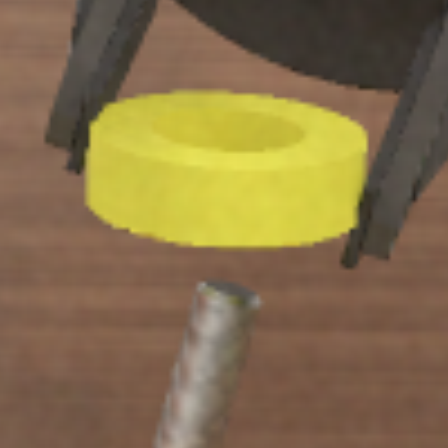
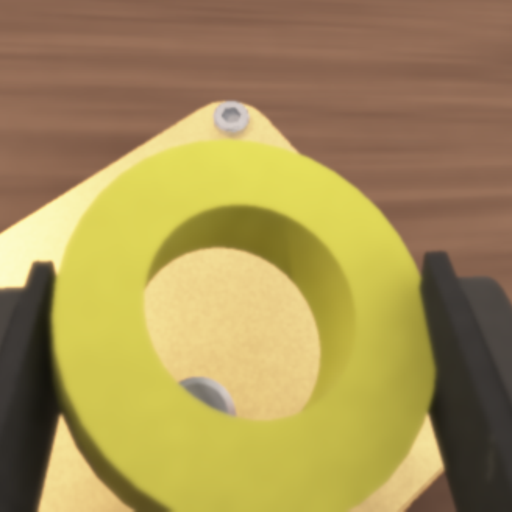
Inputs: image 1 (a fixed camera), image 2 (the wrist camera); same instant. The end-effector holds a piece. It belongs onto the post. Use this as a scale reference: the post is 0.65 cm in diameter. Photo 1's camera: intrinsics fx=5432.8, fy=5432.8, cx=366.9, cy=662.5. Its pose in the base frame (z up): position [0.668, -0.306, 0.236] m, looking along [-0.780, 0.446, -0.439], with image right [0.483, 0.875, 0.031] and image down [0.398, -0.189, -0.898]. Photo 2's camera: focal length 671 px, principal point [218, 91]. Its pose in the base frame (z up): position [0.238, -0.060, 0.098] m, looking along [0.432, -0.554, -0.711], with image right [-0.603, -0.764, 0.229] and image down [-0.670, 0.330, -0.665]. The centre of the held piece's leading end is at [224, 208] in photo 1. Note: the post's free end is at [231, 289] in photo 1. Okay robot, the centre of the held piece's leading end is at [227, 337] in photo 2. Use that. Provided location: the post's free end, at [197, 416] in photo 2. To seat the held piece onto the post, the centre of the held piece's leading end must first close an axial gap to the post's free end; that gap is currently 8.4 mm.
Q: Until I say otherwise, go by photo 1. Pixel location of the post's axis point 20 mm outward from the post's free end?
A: [285, 89]

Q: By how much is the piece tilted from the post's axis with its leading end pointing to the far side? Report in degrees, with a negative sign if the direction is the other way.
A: 4

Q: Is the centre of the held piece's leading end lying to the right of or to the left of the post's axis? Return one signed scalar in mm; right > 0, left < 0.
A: -2.6

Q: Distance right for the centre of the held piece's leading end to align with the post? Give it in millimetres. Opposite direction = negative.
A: 2.6

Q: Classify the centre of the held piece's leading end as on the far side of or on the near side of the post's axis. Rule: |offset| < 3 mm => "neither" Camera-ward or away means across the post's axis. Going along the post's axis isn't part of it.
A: Near side

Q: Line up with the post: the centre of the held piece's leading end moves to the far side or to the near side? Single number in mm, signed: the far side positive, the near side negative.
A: 4.1

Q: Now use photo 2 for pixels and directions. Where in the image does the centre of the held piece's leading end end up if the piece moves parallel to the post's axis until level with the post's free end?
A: [225, 361]

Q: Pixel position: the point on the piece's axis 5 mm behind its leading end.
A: [243, 315]

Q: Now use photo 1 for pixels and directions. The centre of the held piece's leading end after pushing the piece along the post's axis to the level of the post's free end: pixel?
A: [201, 291]

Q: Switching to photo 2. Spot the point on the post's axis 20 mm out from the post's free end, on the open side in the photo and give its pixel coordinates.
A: [193, 365]

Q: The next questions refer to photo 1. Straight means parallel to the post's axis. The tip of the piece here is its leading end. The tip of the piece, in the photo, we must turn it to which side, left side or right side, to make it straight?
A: left

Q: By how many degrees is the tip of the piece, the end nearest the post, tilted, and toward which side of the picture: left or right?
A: 11° to the right

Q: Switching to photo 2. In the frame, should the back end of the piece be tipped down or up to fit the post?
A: down
